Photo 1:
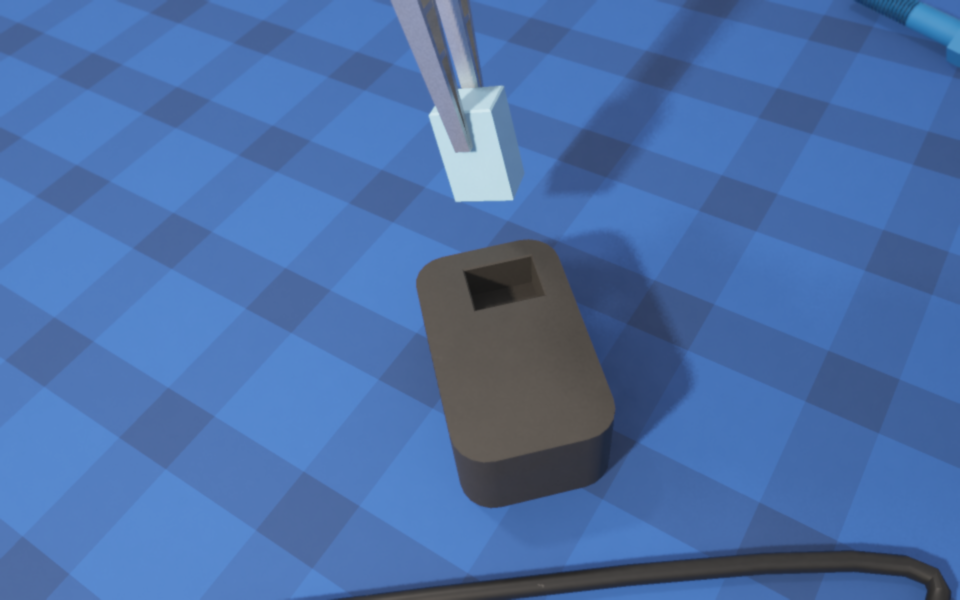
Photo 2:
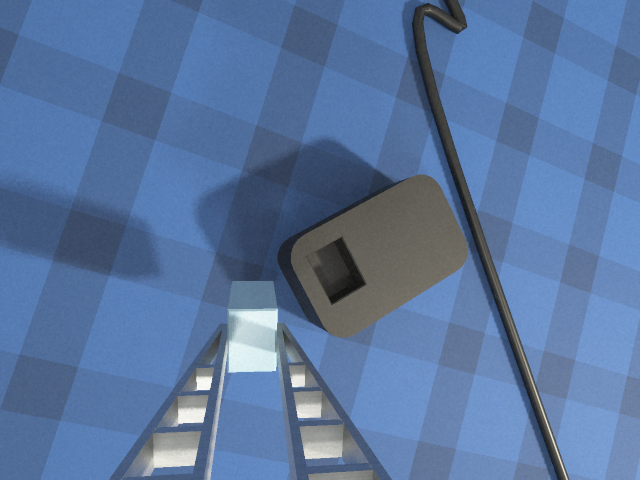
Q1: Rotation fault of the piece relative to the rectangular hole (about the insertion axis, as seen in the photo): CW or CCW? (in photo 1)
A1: CW

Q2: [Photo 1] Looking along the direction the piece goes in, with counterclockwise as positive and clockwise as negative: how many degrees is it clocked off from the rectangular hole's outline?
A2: -28°

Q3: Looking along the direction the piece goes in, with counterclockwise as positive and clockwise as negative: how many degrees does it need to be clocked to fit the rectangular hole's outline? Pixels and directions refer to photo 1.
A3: 28°

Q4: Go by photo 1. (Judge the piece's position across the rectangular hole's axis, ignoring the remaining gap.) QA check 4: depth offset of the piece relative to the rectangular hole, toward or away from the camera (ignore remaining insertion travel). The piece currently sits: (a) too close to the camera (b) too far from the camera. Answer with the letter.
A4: b

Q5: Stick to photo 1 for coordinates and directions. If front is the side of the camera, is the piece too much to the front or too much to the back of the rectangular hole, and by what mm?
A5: Too much to the back, 32 mm.

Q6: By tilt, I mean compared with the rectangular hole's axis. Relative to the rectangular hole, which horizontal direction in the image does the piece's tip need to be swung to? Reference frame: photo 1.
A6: Left

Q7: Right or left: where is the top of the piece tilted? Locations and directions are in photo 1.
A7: left

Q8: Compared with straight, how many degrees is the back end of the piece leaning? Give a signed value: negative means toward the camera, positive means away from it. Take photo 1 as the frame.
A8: +11°

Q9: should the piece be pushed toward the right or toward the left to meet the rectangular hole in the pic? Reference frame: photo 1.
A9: toward the right

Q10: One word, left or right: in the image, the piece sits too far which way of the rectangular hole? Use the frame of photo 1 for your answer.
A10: left
